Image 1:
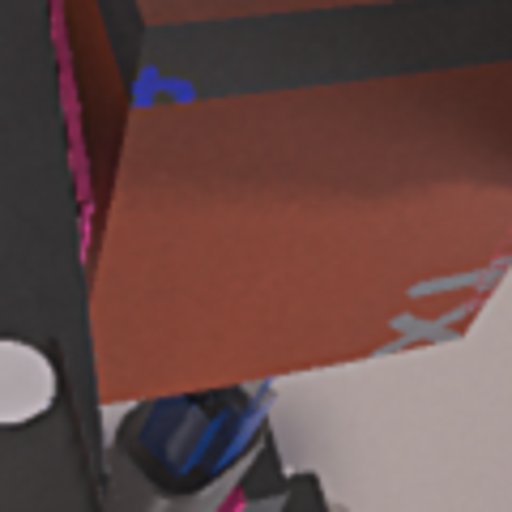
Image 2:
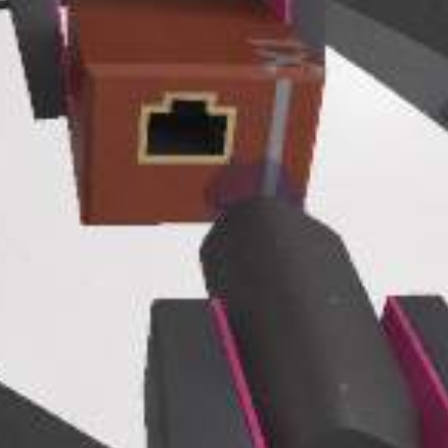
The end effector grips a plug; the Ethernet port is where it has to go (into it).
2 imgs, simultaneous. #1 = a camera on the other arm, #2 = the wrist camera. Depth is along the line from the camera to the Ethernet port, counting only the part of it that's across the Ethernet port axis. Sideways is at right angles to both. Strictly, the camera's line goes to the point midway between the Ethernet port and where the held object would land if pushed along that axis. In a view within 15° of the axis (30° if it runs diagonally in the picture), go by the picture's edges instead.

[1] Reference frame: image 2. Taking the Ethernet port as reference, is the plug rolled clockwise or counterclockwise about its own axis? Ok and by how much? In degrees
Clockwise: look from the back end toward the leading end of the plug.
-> 29 degrees clockwise
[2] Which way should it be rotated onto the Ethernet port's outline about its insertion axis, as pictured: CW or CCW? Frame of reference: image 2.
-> CCW
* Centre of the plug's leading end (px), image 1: x=227, y=369
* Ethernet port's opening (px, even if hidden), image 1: x=209, y=286
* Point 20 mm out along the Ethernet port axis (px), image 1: x=172, y=386
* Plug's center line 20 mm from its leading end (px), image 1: x=183, y=448
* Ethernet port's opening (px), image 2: x=186, y=134
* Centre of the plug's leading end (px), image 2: x=250, y=190
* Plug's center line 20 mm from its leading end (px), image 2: x=281, y=277
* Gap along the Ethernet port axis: 17.8 mm
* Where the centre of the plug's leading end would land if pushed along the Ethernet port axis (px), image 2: x=222, y=133
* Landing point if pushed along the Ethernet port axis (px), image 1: x=266, y=278
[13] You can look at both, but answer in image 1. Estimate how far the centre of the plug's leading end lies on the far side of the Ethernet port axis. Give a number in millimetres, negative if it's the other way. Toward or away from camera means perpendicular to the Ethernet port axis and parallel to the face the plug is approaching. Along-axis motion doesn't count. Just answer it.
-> 3.0
